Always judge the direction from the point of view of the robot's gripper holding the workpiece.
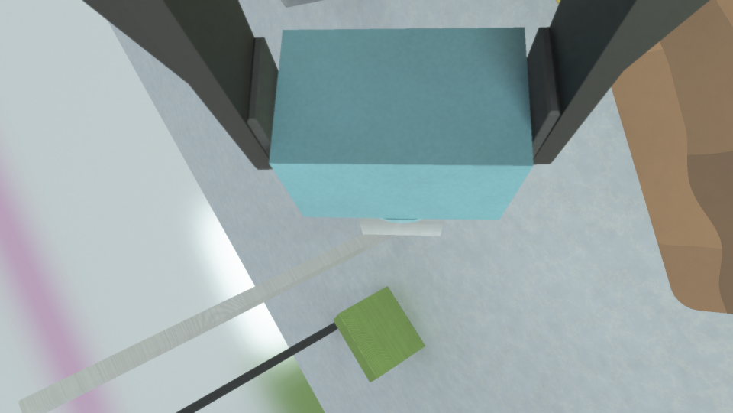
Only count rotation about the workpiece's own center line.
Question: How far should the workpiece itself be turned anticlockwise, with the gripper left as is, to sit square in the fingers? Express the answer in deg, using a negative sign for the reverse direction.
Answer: 2

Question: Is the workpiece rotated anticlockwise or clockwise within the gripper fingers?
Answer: Clockwise
